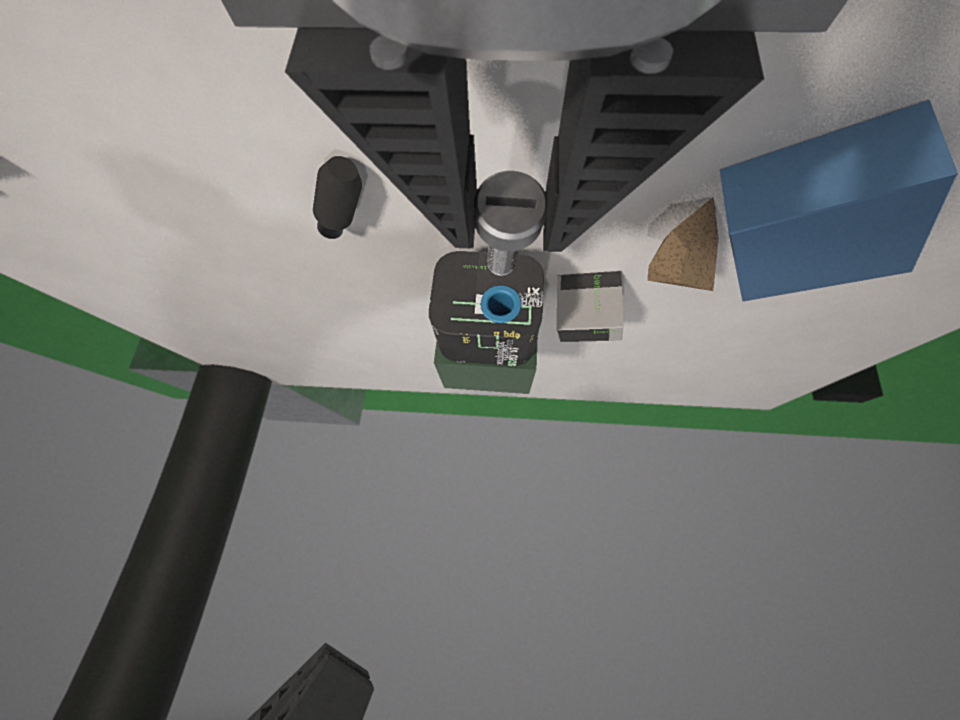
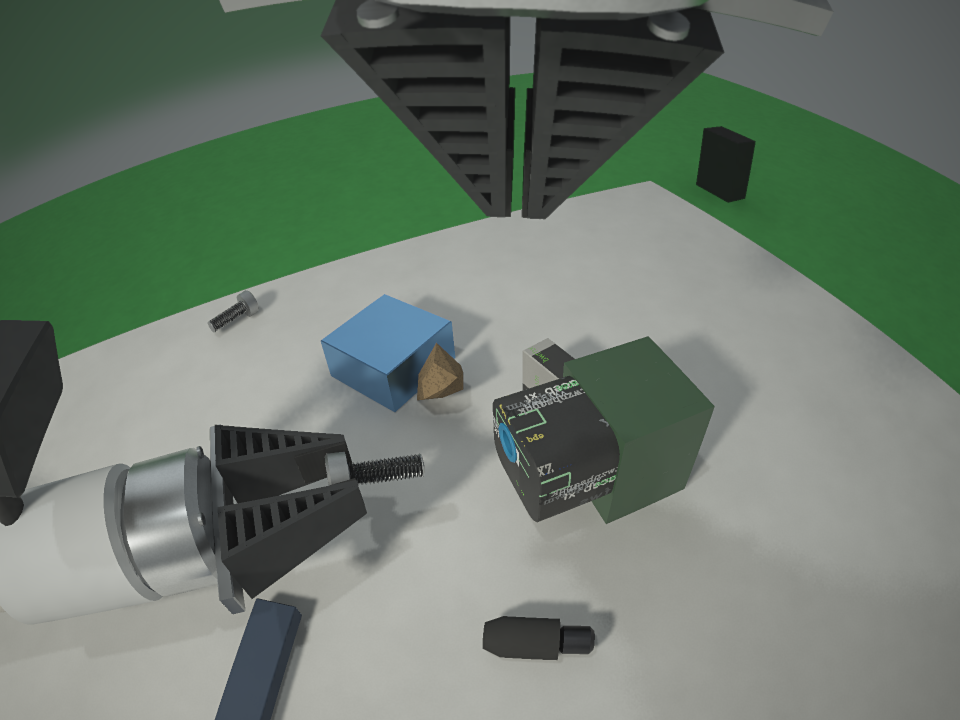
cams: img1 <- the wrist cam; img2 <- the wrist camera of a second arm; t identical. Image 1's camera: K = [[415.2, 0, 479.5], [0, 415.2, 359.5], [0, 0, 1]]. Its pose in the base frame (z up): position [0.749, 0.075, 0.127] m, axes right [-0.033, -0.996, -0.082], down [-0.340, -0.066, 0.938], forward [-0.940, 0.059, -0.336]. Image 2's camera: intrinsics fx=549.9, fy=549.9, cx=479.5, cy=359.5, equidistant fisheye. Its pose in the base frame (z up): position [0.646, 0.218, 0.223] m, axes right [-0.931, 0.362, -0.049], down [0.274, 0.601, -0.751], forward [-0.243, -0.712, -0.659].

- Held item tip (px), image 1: (501, 262)
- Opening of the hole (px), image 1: (500, 303)
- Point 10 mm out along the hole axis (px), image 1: (501, 291)
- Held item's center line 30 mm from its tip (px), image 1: (508, 219)
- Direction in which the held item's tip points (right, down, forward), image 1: [-0.02, 0.16, 0.99]
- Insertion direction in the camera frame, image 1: [0.03, 0.34, 0.94]
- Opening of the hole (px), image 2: (506, 443)
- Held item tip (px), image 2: (422, 465)
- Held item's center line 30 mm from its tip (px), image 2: (349, 474)
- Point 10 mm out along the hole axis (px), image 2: (484, 450)
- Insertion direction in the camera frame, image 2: [0.93, -0.27, 0.24]
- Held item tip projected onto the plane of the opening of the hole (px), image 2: (506, 437)
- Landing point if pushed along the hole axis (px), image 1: (499, 311)

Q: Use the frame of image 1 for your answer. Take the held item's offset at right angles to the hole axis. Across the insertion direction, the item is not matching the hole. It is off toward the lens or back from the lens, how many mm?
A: Toward the lens, 3.9 mm.

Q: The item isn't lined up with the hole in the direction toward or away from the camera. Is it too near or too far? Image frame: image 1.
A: Too near

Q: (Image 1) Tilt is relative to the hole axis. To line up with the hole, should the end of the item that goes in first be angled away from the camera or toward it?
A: toward

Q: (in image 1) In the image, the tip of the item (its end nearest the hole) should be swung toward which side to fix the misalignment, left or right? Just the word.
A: right
